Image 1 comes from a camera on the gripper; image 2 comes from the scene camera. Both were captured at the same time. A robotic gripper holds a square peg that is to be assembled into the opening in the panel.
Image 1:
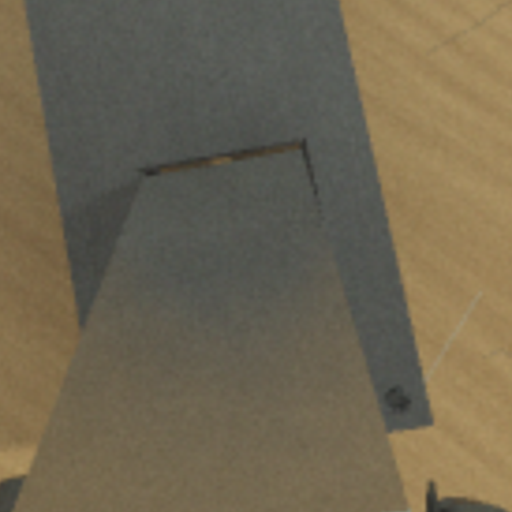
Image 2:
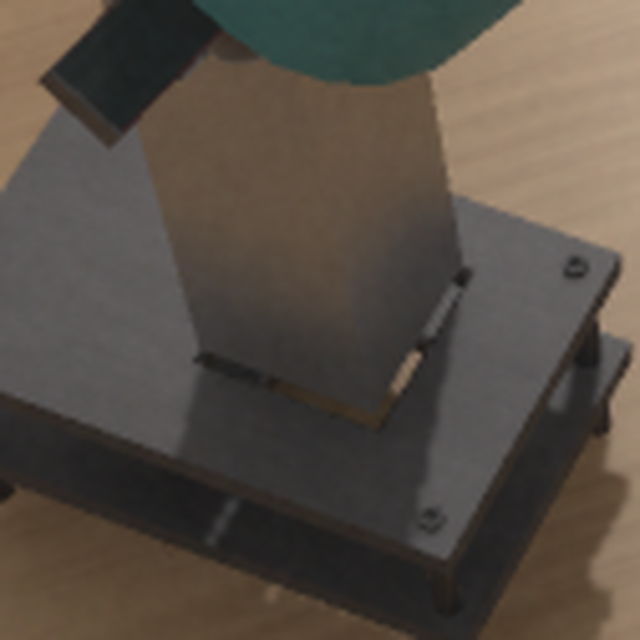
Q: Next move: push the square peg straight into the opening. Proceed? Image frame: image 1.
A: Yes. It's lined up and straight, so push it straight in.
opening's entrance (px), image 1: (238, 243)
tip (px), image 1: (238, 247)
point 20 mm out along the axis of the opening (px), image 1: (238, 277)
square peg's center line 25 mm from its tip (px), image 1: (238, 292)
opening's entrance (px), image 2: (335, 316)
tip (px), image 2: (332, 305)
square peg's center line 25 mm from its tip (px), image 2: (312, 218)
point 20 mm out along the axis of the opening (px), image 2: (319, 247)
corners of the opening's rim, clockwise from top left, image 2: (293, 209), (468, 273), (377, 426), (200, 359)
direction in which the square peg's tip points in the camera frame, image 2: [-0.01, 0.53, 0.85]
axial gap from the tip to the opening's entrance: 3.1 mm
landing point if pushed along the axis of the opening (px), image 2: (334, 316)
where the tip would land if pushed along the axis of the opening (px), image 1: (238, 243)
